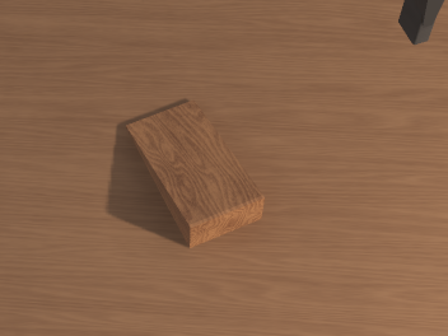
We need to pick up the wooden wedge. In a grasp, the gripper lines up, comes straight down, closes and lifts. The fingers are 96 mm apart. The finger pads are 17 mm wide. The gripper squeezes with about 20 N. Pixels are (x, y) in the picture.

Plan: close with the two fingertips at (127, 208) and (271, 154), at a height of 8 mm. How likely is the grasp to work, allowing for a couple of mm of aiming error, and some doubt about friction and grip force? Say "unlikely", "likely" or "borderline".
likely
